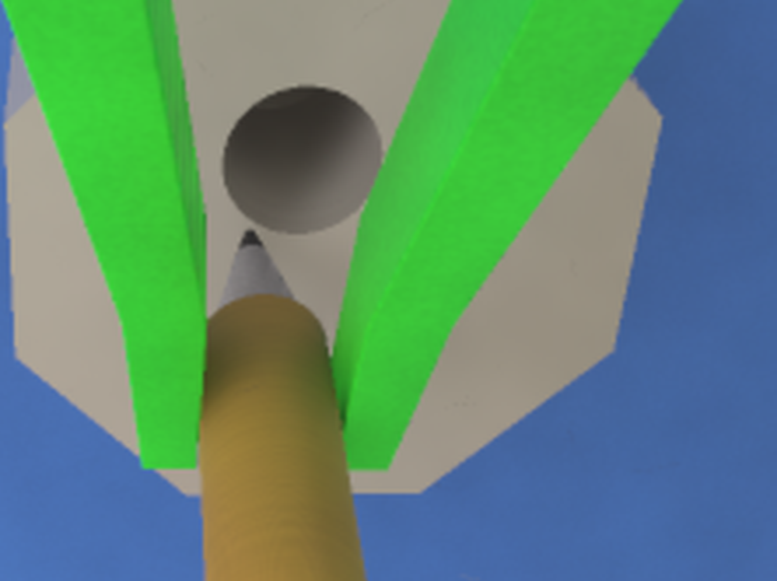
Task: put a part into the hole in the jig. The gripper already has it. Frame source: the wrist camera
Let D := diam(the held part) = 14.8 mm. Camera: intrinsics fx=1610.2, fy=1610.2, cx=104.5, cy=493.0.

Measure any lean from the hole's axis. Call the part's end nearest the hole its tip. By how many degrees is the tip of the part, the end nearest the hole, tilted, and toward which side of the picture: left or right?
2° to the right
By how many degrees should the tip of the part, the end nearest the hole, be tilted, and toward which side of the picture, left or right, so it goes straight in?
2° to the left
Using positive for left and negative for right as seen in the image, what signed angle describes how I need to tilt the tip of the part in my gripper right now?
2°
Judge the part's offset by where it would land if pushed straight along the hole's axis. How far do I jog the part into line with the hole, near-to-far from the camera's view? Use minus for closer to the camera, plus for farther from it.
-7.3 mm
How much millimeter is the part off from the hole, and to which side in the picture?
8.1 mm to the left
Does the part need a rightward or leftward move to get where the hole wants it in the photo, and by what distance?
Rightward, 8.1 mm
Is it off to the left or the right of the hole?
left
